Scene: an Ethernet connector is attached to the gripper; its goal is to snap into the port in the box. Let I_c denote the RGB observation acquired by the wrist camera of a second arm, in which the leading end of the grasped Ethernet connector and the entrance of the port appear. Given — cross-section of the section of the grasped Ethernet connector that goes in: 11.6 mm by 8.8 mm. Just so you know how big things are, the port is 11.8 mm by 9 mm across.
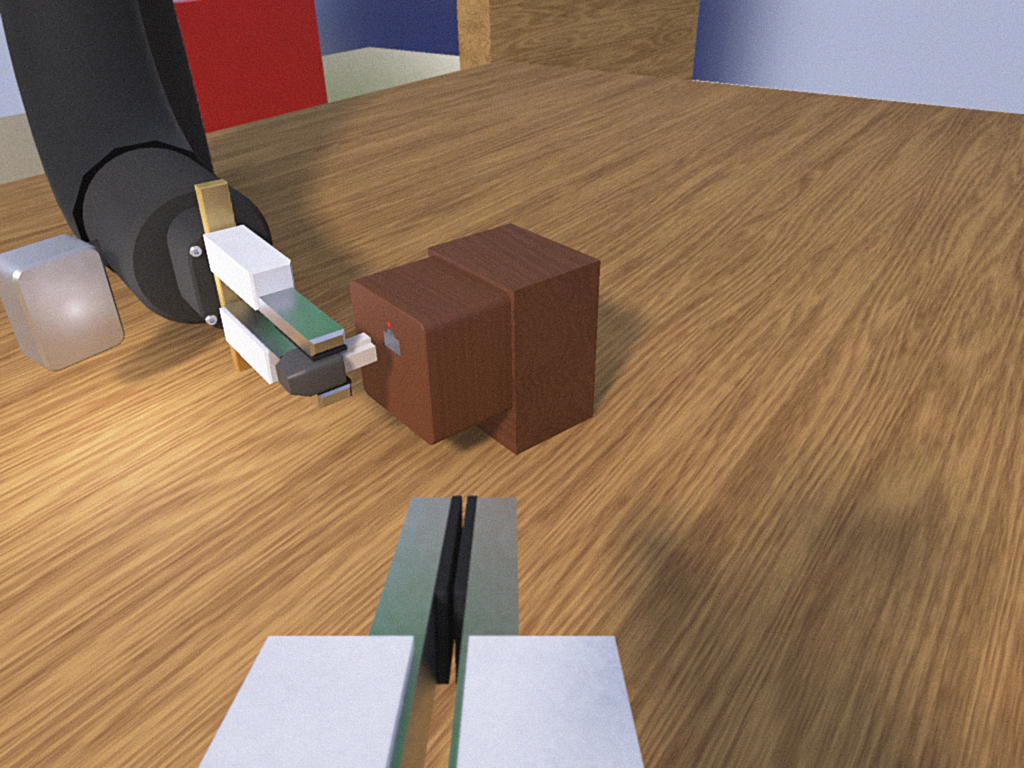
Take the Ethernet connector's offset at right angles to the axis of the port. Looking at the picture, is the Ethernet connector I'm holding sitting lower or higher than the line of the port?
higher
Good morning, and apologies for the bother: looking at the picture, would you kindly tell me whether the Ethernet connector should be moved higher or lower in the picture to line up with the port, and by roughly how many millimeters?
Lower, by 2 mm
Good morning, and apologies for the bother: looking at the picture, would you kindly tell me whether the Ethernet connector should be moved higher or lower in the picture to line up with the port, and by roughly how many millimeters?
Lower, by 2 mm
